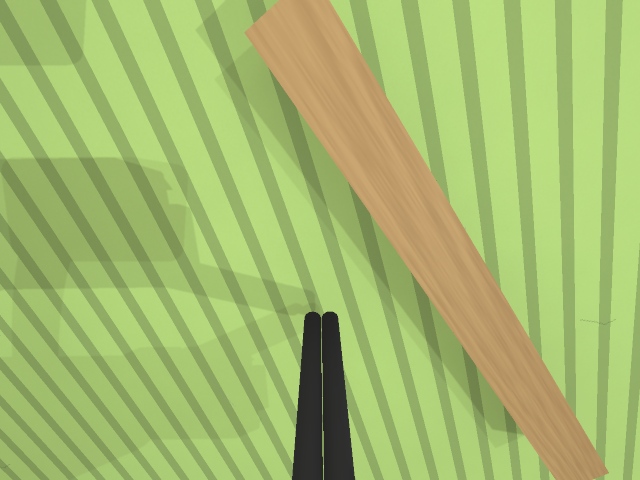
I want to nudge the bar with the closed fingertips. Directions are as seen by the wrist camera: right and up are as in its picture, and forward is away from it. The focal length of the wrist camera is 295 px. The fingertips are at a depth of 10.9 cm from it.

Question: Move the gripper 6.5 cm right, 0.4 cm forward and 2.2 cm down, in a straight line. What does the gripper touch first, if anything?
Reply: The bar
